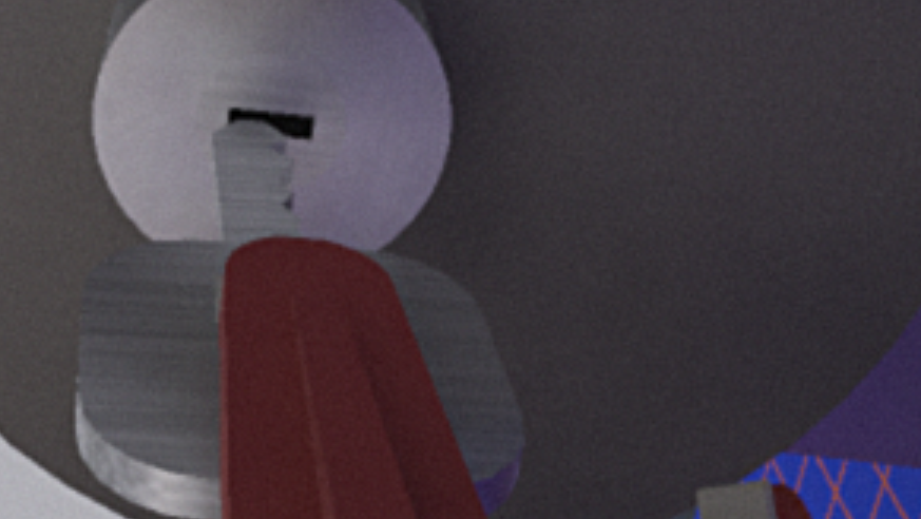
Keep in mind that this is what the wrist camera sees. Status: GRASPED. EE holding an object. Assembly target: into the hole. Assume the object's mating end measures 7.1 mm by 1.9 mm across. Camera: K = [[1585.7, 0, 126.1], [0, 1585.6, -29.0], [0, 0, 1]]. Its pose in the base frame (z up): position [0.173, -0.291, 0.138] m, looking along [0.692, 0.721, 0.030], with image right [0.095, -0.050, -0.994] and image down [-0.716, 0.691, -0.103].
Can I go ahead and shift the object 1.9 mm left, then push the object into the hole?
No. That move goes the wrong way. Swing the object's back end 3° left, pivoting on its leading end. Shift the object 1.9 mm right. Then slide it straight in.
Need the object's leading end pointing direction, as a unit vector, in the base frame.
[0.89, 0.44, 0.06]
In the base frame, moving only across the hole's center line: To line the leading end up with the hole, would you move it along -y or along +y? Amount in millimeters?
-y, 0.7 mm
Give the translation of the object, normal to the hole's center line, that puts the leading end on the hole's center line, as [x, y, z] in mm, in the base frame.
[0.4, -0.7, -1.8]
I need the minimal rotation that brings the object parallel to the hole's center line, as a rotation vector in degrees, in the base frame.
[-2, 3, 1]
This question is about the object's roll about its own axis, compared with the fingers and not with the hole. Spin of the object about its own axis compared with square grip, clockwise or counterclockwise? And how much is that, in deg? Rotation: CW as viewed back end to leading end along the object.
counterclockwise, 2°
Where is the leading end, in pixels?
(249, 130)
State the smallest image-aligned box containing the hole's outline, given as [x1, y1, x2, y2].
[226, 107, 315, 140]
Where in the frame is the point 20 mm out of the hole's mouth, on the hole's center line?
(277, 232)
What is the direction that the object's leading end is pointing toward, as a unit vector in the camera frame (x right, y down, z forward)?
[0.00, -0.34, 0.94]
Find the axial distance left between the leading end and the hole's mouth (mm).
0.2 mm
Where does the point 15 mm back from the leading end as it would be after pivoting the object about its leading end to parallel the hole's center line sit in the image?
(251, 209)
